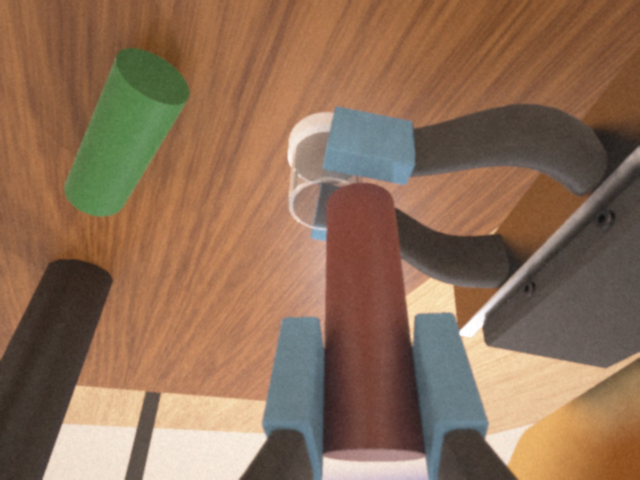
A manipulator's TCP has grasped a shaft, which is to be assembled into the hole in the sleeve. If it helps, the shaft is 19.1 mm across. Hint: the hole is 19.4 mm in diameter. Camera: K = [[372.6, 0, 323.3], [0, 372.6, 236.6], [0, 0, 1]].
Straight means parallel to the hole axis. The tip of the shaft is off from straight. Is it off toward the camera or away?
toward
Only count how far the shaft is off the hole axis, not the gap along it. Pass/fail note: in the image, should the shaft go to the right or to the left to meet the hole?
To the left
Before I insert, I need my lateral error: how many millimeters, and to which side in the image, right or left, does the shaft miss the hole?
9.7 mm, right
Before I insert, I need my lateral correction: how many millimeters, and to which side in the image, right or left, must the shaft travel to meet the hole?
9.7 mm, left
